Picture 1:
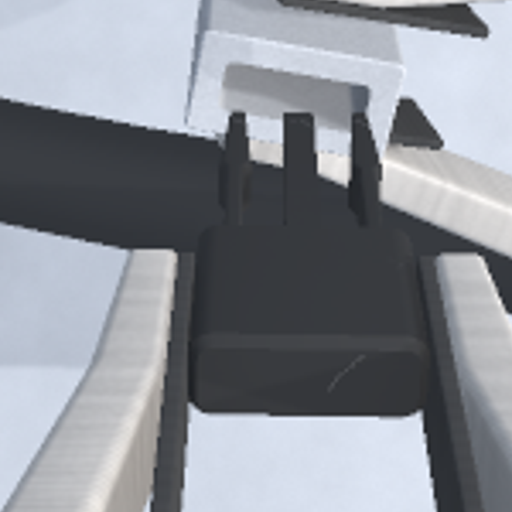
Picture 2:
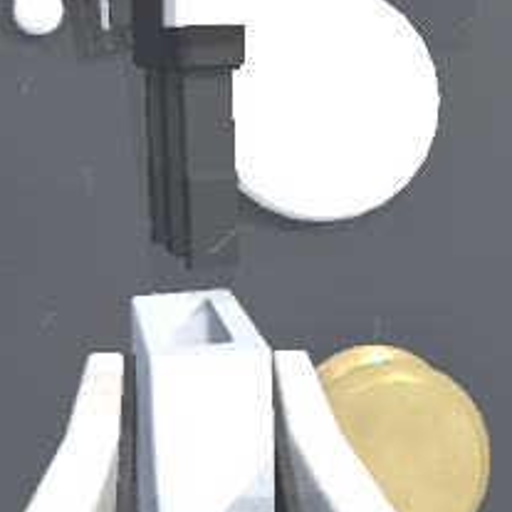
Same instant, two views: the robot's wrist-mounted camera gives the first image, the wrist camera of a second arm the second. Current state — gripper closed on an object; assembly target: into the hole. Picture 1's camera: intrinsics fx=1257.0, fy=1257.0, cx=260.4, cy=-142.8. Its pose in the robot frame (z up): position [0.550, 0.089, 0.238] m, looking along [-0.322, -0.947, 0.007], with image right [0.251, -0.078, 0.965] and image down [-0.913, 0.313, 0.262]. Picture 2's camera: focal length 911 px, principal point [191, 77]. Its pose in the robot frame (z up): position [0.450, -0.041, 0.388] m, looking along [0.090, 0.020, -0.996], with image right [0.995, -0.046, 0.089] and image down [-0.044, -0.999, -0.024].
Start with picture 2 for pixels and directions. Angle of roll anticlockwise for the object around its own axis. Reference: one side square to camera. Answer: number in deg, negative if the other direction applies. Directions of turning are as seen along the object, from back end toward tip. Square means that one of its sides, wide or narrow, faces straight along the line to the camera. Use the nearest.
19
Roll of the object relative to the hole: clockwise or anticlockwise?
anticlockwise
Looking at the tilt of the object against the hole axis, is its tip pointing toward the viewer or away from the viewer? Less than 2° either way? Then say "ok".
ok
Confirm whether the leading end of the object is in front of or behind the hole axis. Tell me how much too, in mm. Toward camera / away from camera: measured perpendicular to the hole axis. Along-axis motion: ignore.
in front, 0.2 mm
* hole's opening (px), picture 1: [294, 98]
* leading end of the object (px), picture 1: [298, 134]
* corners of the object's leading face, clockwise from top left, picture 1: [230, 110], [367, 112], [364, 159], [229, 157]
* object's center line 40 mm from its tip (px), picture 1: [306, 335]
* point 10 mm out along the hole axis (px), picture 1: [295, 135]
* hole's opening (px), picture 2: [194, 320]
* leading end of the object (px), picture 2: [193, 252]
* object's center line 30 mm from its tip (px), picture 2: [185, 47]
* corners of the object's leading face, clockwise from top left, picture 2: [150, 241], [195, 236], [240, 264], [189, 270]
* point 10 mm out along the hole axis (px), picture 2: [191, 253]
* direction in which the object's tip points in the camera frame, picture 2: [0.04, 1.00, 0.05]
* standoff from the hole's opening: 10.2 mm
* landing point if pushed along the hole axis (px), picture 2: [195, 320]
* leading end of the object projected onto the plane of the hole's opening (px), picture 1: [296, 97]
